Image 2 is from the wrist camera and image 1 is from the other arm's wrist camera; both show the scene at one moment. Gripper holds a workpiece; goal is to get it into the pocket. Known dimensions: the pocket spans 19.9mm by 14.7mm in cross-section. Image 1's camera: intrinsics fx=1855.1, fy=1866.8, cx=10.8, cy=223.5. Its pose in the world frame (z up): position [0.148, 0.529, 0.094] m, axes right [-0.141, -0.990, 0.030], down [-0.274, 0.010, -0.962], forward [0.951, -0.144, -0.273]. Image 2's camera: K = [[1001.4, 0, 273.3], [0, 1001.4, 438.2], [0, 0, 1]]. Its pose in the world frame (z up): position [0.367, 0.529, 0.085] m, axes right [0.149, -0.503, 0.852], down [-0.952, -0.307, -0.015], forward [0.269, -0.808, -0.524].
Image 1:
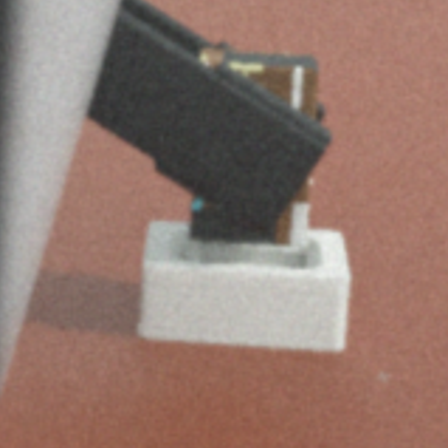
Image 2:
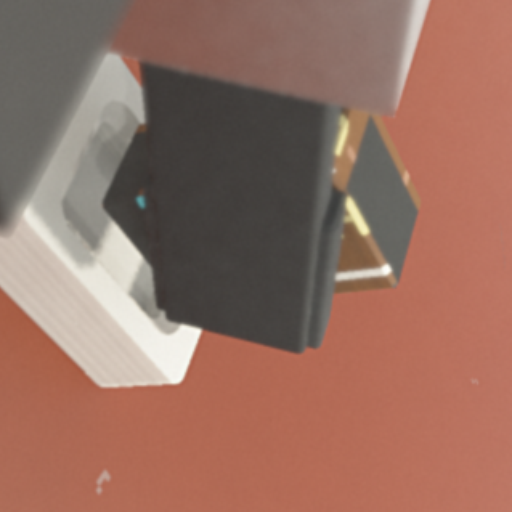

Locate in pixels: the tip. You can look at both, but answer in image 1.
x=246, y=233
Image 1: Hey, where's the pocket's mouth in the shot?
x=245, y=248
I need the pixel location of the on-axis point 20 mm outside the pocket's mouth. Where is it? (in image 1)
x=253, y=124
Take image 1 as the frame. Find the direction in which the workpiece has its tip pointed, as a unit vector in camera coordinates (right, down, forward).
[-0.03, 0.96, 0.27]
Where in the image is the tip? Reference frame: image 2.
x=161, y=219
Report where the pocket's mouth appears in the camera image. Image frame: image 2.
x=144, y=221
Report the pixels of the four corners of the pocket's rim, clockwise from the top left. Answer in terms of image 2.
x=118, y=112, x=206, y=233, x=169, y=324, x=70, y=208
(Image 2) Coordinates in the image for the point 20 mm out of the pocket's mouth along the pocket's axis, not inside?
x=292, y=197
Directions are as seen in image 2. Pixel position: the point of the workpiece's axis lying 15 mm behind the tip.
x=271, y=201
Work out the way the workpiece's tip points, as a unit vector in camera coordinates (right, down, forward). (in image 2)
[-0.85, 0.01, 0.52]
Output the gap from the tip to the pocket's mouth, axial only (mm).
2.4 mm
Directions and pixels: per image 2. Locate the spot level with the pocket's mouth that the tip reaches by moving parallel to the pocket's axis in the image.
x=144, y=222
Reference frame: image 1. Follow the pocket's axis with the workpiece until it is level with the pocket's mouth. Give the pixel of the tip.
x=245, y=248
